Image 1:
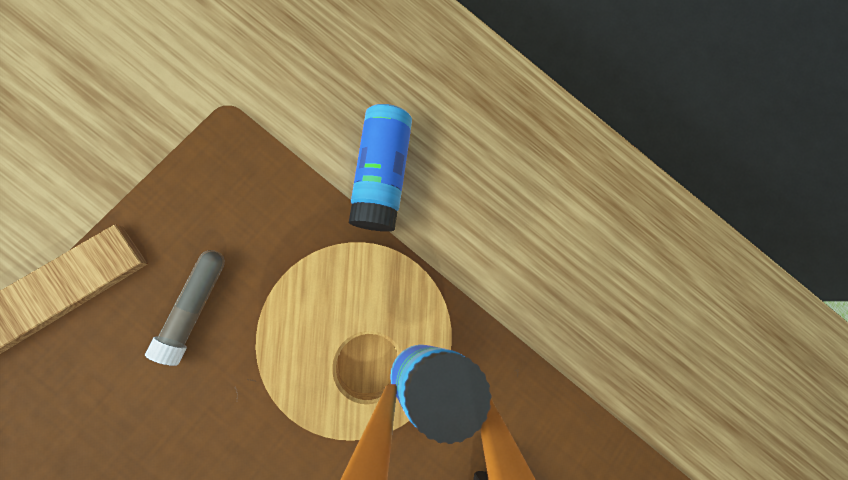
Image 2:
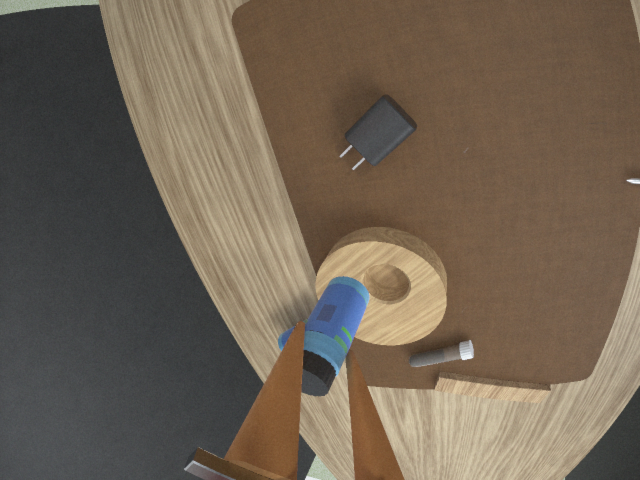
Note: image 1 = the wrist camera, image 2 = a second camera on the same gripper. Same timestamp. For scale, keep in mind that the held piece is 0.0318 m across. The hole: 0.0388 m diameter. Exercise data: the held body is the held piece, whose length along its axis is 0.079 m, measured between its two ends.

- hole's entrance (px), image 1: (368, 367)
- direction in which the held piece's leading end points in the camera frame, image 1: [-0.14, 0.21, 0.97]
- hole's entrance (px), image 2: (385, 284)
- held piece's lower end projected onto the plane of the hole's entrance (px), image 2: (360, 265)
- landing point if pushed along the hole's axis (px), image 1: (412, 365)
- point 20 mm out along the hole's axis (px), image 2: (380, 300)
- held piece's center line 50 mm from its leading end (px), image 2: (322, 344)
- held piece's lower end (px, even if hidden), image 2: (349, 291)

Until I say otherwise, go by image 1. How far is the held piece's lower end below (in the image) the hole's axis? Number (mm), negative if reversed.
0

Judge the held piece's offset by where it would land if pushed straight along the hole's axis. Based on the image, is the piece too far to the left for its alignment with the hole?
No

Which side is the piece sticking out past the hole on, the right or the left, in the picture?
right

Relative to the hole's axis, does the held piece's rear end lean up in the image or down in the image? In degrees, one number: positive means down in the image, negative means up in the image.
-4

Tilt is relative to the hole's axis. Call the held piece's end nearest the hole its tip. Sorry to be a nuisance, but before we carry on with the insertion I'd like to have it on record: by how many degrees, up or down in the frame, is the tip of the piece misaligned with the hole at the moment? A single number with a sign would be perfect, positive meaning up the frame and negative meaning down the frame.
-4°
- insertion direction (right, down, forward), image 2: [0.36, -0.48, 0.80]
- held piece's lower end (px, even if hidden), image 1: (420, 375)
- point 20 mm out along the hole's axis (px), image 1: (369, 372)
